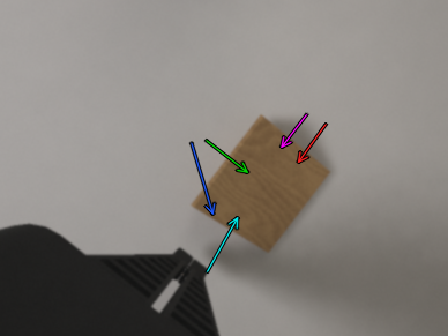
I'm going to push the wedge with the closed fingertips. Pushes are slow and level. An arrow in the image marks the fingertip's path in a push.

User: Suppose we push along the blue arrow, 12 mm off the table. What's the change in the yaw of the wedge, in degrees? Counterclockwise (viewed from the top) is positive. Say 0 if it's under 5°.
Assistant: 28
